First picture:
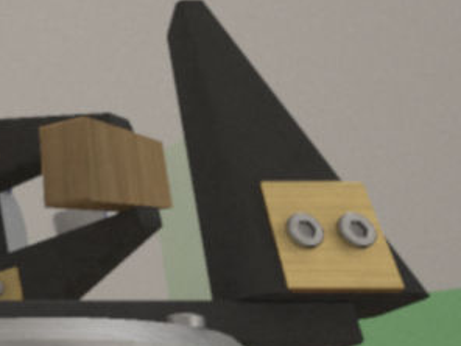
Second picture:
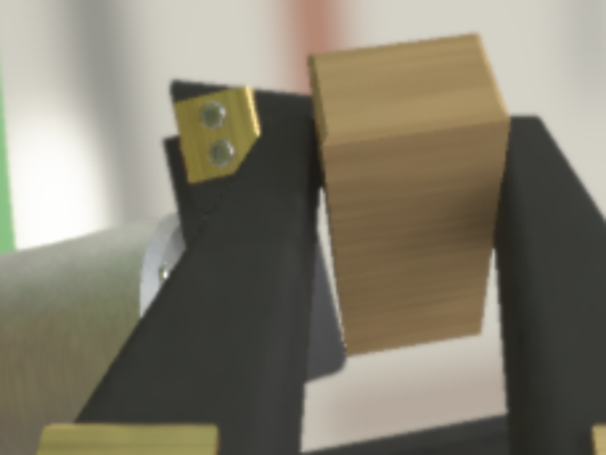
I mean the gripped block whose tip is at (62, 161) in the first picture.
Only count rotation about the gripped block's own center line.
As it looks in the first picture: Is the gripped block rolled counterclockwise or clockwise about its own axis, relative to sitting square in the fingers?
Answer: clockwise
